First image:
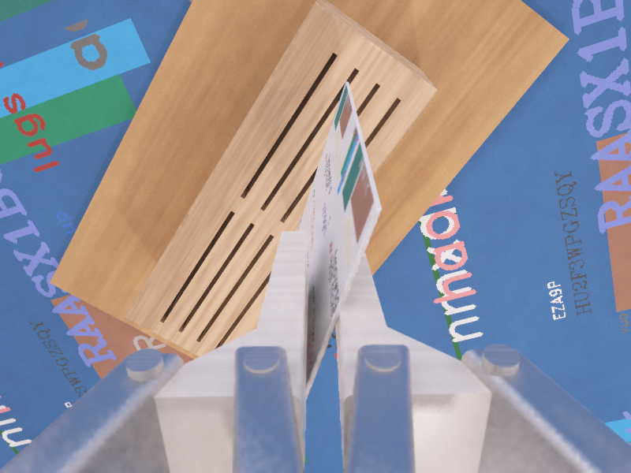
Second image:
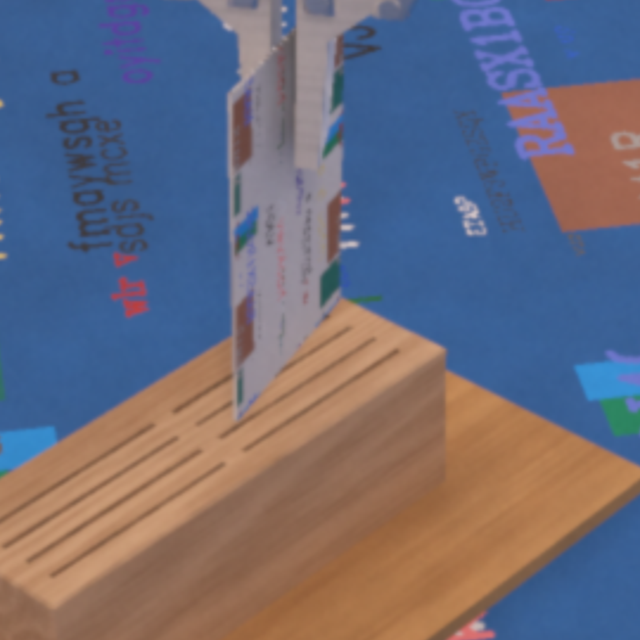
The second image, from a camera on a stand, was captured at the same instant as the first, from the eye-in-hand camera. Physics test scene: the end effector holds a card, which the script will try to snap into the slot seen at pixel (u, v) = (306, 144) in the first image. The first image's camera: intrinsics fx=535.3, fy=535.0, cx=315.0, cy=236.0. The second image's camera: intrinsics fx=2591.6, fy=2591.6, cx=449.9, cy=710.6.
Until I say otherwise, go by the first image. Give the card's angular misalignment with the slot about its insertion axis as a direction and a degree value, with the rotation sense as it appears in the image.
anticlockwise 17 deg

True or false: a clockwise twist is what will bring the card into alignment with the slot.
True

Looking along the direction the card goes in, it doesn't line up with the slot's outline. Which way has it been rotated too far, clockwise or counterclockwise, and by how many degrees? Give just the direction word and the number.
counterclockwise 17

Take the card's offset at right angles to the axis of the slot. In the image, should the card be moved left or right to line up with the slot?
Left

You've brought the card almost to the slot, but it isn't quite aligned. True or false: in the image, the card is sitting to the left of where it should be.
False

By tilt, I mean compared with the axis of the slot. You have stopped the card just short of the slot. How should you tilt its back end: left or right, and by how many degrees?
Left, 3°

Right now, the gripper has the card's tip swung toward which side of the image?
Left

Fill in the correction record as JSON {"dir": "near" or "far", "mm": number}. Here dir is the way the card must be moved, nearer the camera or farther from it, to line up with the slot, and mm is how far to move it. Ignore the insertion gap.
{"dir": "near", "mm": 4.3}

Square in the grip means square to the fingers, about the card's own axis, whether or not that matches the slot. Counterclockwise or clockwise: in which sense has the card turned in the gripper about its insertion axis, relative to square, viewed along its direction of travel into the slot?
Clockwise

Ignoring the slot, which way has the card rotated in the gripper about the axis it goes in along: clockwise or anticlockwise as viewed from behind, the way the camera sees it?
clockwise
